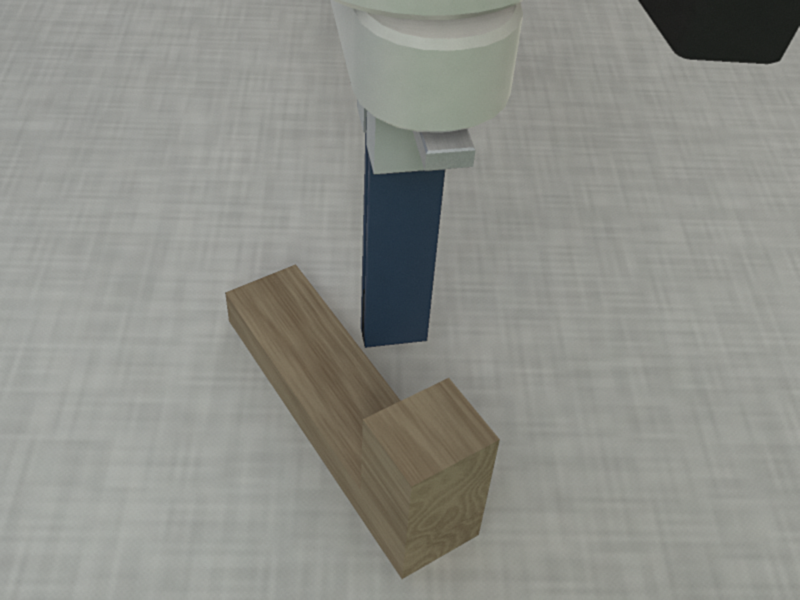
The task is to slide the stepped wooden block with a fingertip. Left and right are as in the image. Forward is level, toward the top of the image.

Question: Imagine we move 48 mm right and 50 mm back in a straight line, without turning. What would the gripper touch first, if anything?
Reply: Nothing
